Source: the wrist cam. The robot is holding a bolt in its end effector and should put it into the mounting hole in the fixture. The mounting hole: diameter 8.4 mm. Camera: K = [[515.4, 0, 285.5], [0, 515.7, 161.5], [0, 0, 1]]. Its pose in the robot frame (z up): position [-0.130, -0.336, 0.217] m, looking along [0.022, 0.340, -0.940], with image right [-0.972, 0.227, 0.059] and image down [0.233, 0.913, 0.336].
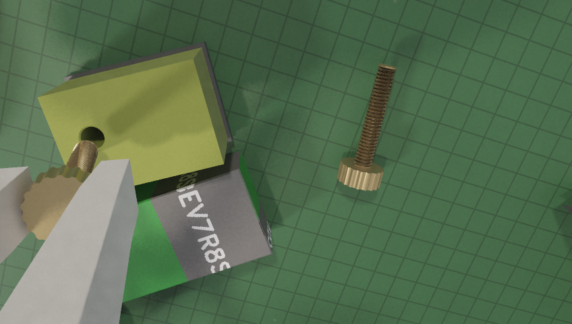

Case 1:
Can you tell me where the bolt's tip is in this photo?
(86, 150)

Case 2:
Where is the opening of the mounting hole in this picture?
(92, 138)

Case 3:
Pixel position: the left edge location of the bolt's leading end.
(74, 151)

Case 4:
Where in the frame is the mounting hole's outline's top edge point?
(90, 127)

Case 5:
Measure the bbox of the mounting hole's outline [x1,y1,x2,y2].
[80, 127, 104, 149]

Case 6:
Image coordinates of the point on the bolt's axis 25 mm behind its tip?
(76, 175)

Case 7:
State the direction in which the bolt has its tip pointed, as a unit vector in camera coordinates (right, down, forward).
[-0.24, -0.31, 0.92]

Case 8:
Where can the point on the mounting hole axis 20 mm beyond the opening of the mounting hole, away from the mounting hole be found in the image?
(73, 156)

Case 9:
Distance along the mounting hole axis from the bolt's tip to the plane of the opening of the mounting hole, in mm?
7.6 mm

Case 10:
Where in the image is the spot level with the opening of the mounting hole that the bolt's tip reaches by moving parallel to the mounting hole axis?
(92, 144)

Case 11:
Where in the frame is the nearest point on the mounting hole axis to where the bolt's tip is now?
(85, 144)

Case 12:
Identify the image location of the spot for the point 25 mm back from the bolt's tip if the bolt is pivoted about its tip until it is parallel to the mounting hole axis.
(60, 177)

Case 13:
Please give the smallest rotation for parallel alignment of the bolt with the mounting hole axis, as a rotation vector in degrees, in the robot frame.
[2, 10, 0]

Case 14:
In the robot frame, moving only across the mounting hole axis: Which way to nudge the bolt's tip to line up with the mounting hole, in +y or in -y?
-y

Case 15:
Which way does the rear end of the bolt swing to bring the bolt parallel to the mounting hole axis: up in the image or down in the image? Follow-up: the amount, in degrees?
down, 1°

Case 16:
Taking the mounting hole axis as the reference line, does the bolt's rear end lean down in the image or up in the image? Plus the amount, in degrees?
up, 1°

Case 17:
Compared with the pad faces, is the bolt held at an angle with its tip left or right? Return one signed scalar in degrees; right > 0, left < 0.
-10

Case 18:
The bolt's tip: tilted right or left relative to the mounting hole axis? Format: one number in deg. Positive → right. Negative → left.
-10

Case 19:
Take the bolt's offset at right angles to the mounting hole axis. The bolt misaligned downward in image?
Yes

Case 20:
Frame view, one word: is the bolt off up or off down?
down
